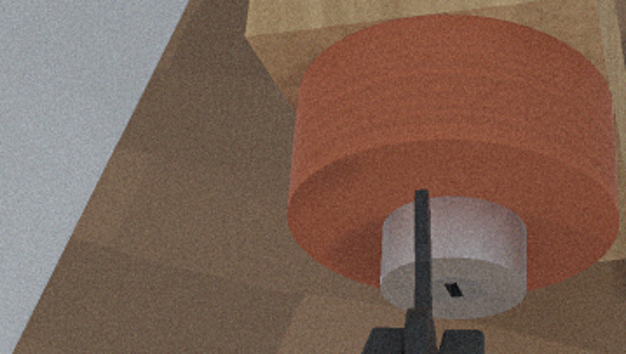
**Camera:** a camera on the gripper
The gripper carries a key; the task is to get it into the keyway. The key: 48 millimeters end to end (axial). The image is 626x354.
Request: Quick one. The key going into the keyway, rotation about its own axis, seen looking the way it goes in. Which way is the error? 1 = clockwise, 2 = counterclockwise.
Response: 1
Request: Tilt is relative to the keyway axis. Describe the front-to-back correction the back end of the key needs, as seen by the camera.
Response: Leaning away from the camera
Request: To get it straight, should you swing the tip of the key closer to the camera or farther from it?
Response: closer
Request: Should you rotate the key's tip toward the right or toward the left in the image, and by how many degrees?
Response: Toward the right, 2°
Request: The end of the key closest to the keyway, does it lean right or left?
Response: It leans left.
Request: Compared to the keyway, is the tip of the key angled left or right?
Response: Left.
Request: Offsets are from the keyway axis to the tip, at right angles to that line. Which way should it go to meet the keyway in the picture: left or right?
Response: Right
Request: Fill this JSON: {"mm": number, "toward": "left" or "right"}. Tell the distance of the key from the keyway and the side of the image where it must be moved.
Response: {"mm": 6.2, "toward": "right"}
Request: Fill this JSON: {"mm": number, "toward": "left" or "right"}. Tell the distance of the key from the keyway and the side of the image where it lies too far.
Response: {"mm": 6.2, "toward": "left"}
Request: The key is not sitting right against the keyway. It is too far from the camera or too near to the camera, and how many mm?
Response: Too near to the camera, by 38.7 mm.
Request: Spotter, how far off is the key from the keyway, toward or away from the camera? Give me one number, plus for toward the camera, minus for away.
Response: +38.7 mm
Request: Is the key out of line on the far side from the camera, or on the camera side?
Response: On the camera side, 38.7 mm.
